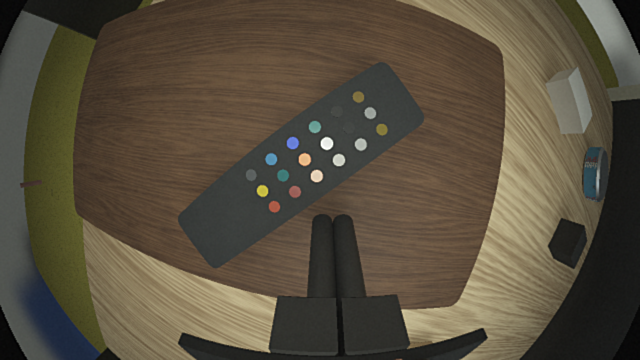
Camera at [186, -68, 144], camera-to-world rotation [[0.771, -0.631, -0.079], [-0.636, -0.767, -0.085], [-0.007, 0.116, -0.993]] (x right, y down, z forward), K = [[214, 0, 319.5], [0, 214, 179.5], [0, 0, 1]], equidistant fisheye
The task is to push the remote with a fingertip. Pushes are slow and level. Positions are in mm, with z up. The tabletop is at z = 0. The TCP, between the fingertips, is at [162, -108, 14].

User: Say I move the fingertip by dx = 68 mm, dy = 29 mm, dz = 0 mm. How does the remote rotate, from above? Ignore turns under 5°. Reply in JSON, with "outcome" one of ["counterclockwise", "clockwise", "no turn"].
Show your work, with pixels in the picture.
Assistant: The push goes from [332, 227] to [386, 125].
In the picture, it goes mostly up.
The center of mass is at [290, 170].
The push's line passes right of the center of mass.
Pushing up, right of the center of mass, turns it counterclockwise.
Answer: {"outcome": "counterclockwise"}
